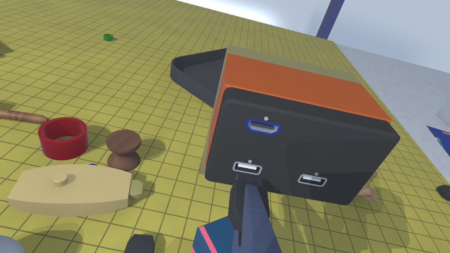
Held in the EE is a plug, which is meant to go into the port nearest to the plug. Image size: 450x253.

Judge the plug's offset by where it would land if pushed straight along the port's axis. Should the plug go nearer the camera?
No

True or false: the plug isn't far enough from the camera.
True

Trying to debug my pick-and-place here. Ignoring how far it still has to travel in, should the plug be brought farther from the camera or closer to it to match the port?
Farther

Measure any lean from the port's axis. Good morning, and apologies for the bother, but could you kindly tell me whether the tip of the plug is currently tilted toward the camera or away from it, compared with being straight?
Away
